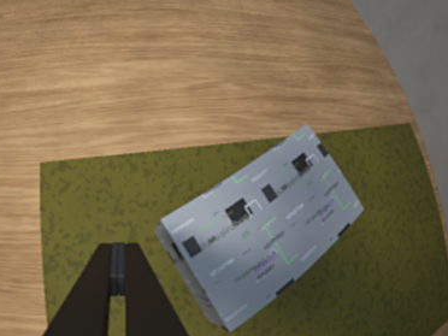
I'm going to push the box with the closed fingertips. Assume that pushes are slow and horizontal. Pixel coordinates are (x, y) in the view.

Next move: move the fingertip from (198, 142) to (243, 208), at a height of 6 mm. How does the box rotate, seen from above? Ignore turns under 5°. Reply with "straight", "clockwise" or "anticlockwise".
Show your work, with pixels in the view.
In the view, it goes mostly down.
The center of mass is at (265, 223). Projected to the push's height, it's at (255, 227).
The push's line passes through the center of mass.
Pushing down, through the center of mass, slides it with almost no turn.
Answer: straight
